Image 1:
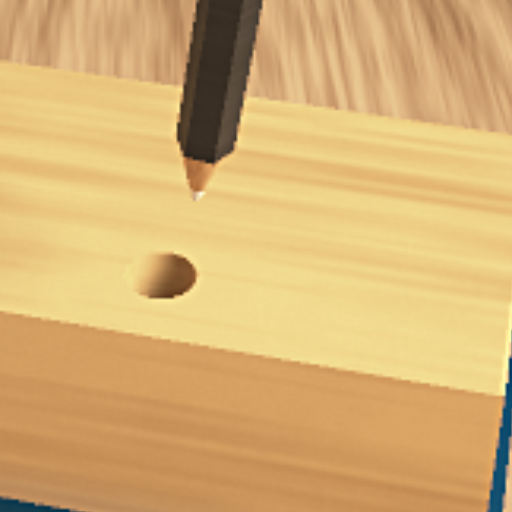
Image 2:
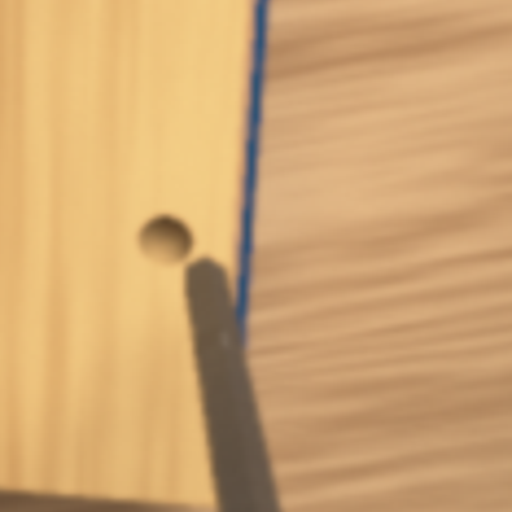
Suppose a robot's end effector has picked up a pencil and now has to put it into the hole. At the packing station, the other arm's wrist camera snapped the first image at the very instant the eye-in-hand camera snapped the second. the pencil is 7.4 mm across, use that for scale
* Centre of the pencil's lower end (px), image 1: x=195, y=199
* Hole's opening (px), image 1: x=161, y=275
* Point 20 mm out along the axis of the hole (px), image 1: x=161, y=157
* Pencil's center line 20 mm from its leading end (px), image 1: x=215, y=84
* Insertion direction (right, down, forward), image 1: [-0.03, 0.84, 0.54]
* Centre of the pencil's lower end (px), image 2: x=201, y=258
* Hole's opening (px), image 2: x=165, y=241
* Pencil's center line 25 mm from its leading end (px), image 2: x=210, y=307
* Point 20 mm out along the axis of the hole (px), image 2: x=153, y=290
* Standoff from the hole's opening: 20.1 mm
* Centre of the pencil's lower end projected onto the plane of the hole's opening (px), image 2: x=210, y=211
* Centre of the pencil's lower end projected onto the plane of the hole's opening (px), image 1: x=193, y=318
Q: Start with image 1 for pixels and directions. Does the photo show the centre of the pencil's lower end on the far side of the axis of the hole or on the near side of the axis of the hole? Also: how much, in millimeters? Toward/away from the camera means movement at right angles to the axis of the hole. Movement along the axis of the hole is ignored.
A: 8.7 mm to the near side
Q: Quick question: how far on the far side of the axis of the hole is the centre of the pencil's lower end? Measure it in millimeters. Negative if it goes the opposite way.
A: -8.7
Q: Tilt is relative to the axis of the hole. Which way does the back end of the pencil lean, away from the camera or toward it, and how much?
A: Toward the camera, 8.9 degrees.
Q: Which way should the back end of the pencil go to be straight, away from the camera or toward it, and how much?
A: Away from the camera, 8.9 degrees.
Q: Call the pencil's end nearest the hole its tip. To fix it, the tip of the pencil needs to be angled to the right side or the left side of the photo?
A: It needs to be angled to the right side.
